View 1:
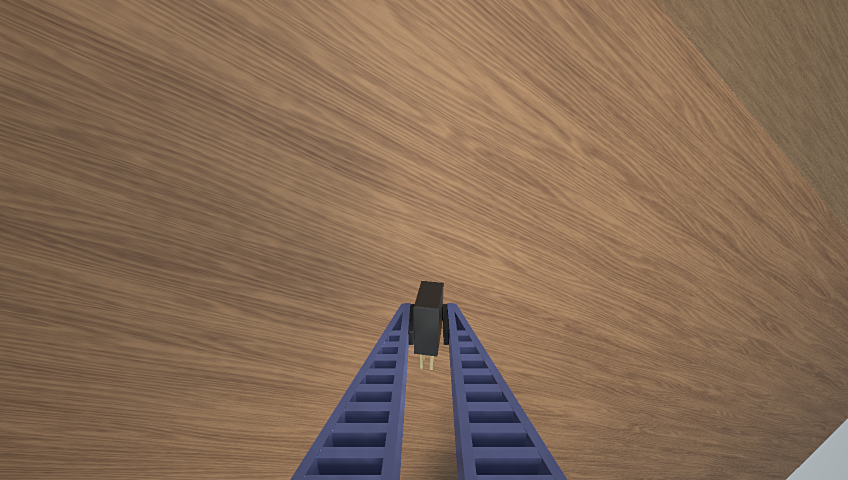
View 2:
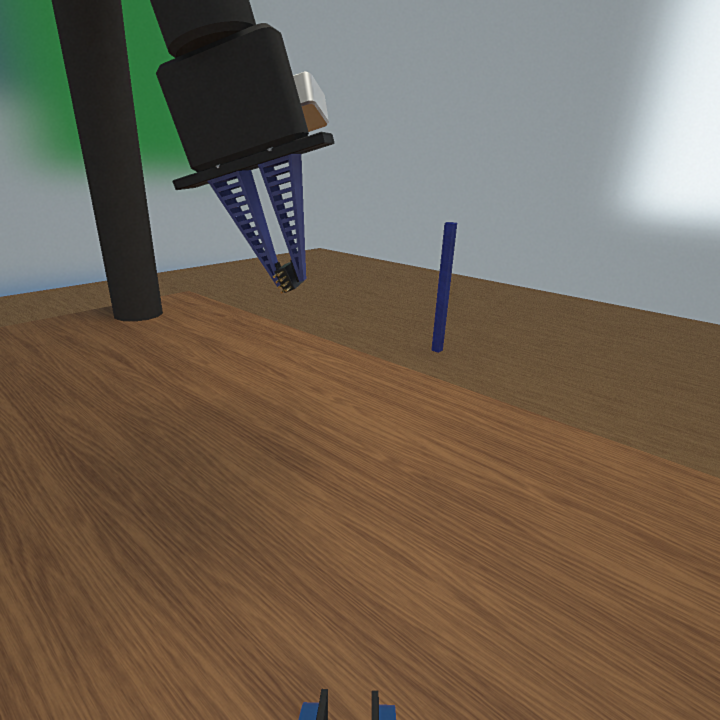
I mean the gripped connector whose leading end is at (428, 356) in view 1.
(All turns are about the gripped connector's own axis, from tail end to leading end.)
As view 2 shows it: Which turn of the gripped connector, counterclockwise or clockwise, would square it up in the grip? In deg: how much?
clockwise, 8°

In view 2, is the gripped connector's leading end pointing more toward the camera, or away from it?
toward
